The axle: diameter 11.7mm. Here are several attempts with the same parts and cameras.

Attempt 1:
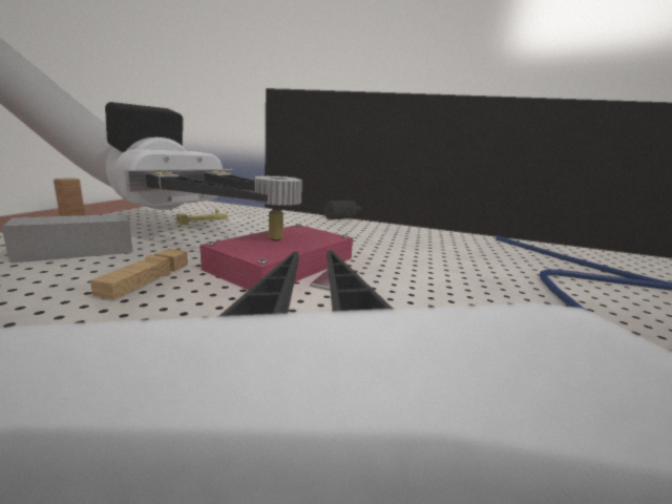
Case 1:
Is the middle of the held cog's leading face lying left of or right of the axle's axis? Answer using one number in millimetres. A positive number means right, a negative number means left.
1.1
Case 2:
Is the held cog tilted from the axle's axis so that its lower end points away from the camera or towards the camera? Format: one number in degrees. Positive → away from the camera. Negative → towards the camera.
0
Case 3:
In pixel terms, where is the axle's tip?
(276, 210)

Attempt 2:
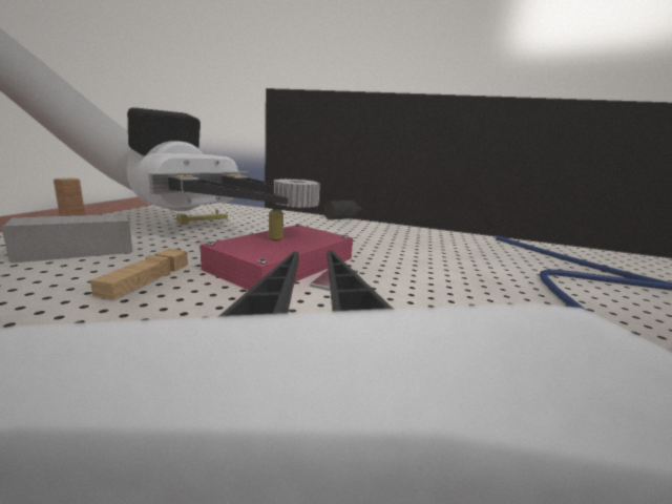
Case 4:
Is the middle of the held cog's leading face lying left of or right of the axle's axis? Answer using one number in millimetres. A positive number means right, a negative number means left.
15.8
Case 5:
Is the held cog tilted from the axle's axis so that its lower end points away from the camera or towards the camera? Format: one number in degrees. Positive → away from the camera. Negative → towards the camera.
0
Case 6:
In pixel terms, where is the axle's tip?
(276, 210)

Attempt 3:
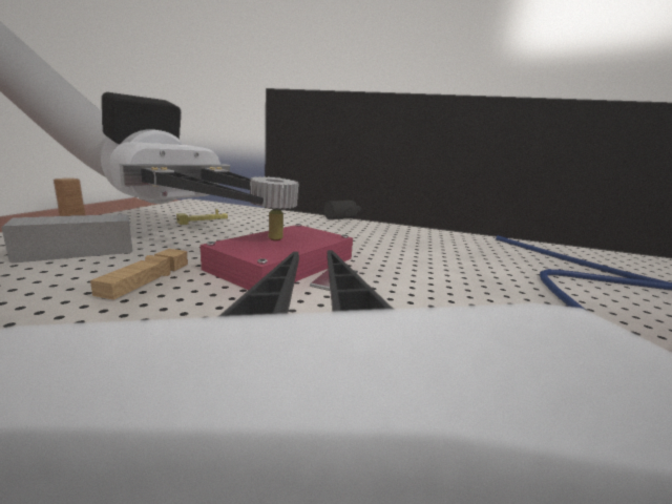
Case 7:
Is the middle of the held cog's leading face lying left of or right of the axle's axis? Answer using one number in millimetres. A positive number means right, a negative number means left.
-2.2
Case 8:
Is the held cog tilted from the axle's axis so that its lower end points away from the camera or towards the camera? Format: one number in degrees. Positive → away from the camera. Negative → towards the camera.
2
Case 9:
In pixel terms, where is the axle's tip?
(276, 210)

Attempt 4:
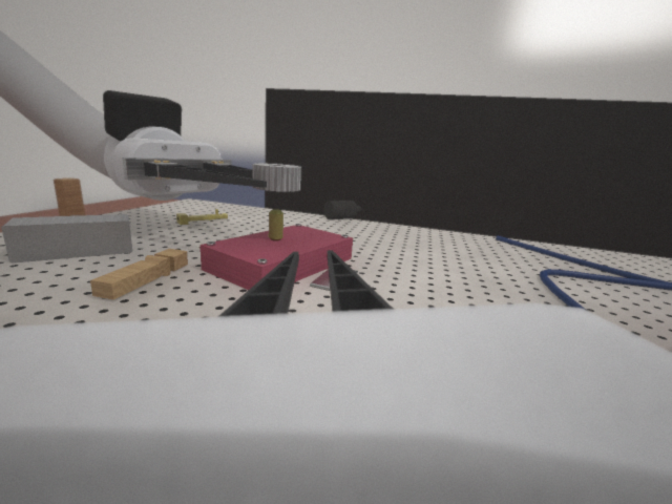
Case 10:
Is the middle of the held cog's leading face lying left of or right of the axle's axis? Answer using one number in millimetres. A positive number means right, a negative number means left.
0.0
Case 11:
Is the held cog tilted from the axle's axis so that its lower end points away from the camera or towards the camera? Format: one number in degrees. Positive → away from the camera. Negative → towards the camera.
0
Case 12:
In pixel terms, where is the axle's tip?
(276, 210)

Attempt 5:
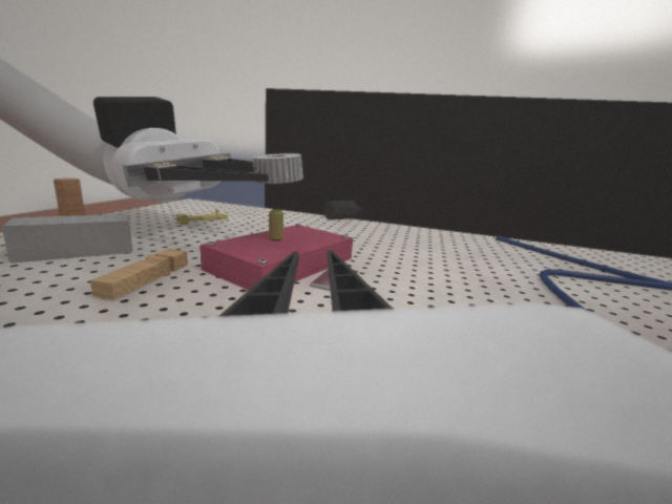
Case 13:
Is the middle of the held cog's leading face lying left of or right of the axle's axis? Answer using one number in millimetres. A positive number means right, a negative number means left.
1.8
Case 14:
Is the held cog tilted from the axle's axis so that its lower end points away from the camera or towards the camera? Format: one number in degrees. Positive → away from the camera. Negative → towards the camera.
3
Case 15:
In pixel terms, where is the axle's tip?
(276, 210)

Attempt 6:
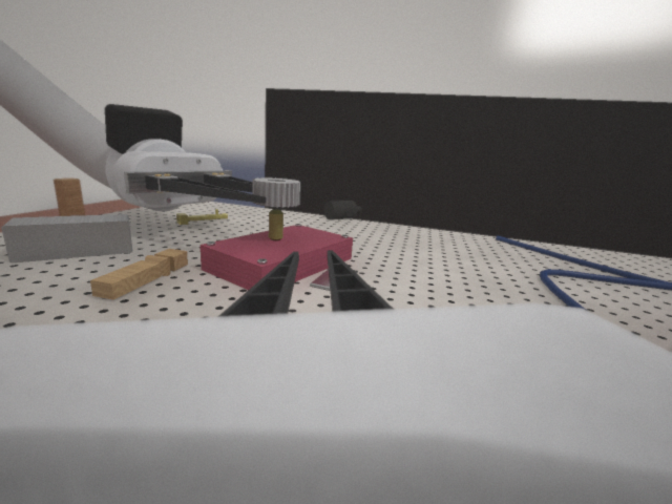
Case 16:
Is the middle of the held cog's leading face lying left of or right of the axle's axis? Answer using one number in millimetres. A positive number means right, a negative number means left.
-0.1
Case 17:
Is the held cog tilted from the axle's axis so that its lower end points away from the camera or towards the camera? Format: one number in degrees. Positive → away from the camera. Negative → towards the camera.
0
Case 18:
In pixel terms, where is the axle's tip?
(276, 210)

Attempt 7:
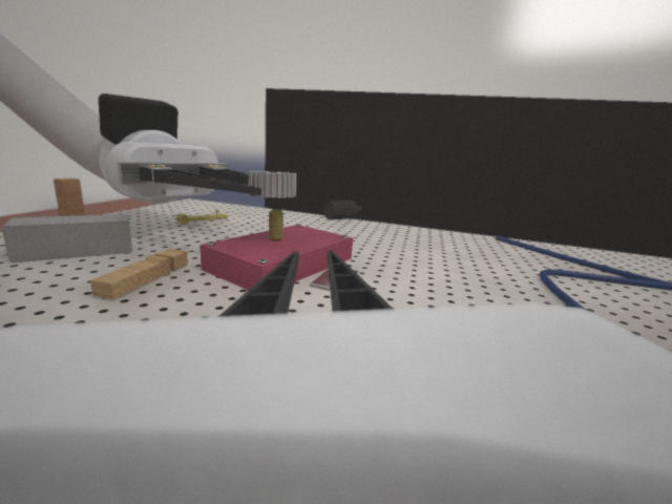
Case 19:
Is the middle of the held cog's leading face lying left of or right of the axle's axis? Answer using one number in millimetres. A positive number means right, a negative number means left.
-3.4
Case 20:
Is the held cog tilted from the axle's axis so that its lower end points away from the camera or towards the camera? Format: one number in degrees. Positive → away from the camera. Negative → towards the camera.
-4
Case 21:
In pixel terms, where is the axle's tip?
(276, 210)

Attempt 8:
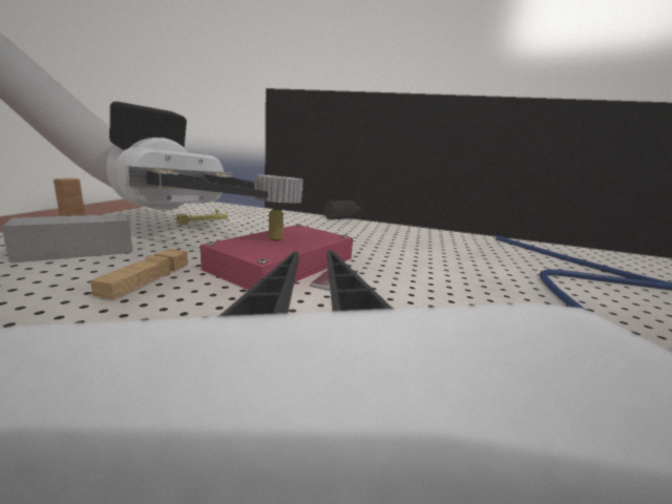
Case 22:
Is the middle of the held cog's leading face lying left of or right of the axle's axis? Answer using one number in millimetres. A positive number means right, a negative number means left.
1.2
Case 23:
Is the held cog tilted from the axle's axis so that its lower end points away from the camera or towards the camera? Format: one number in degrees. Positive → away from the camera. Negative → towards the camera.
-3
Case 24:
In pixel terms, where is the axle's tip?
(276, 210)
